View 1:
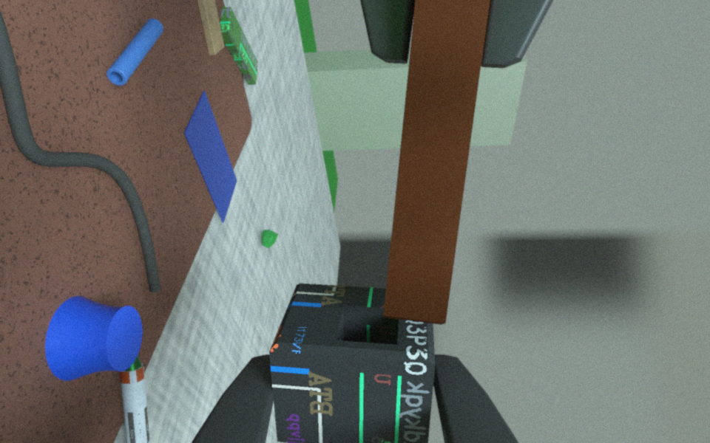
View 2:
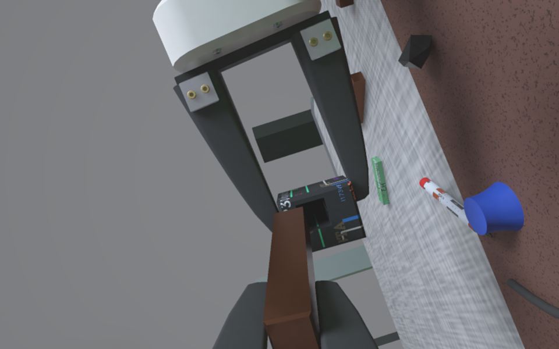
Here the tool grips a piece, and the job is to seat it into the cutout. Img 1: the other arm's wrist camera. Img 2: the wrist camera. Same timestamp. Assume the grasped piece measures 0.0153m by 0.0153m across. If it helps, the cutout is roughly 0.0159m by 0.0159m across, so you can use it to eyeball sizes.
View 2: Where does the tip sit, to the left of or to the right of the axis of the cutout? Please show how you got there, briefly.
Tip at [292, 222], cutout at [313, 215]
Gap along the axis ≈ 6.0 mm
Pushed straight in, it lands at [292, 219]
Its miss has a component of 21.5 px to the left
Scale that way ≈ 1.85 px/mm
Offset = 21.5 / 1.85 = 11.6 mm
Answer: Left
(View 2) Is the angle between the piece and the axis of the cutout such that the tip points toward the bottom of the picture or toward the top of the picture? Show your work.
Tip at [292, 222]
50 mm back along its center line: [292, 273]
If it were straight, that would be at [293, 250]
The difference has a component of 23.0 px toward the bottom of the picture
At about 2.43 px/mm, that's 23.0 / 2.43 = 9.5 mm
Its tail end leans asin(9.5 / 50) = 11° that way, so its tip points toward the top of the picture
Answer: Up
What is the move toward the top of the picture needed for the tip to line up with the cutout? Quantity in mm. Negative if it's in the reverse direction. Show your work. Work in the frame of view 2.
Tip at [292, 222], cutout at [313, 215]
Gap along the axis ≈ 6.0 mm
Pushed straight in, it lands at [292, 219]
Its miss has a component of 4.6 px toward the bottom of the picture
Scale that way ≈ 1.82 px/mm
Offset = 4.6 / 1.82 = 2.5 mm
Answer: +2.5
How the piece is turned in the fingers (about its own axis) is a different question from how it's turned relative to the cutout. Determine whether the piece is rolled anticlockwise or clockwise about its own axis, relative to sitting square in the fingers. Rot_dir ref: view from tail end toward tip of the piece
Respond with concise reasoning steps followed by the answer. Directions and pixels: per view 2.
Across its tip, its midline runs from [279, 225] to [304, 219]
Square in the fingers, that would run from [279, 222] to [304, 222]
So it's rolled about 13° anticlockwise
Answer: Anticlockwise
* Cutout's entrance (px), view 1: [368, 323]
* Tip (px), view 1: [414, 310]
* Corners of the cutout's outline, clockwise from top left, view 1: [343, 305], [399, 309], [397, 344], [335, 340]
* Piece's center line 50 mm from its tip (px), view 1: [437, 115]
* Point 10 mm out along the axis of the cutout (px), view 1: [369, 292]
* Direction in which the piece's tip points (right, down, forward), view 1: [-0.08, 0.96, 0.25]
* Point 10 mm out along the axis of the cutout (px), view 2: [314, 219]
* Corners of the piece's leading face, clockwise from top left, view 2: [276, 214], [301, 208], [307, 230], [283, 236]
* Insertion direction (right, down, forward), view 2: [0.02, -0.10, 0.99]
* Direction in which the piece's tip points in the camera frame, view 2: [0.03, -0.29, 0.96]
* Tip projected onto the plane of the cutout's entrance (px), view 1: [412, 328]
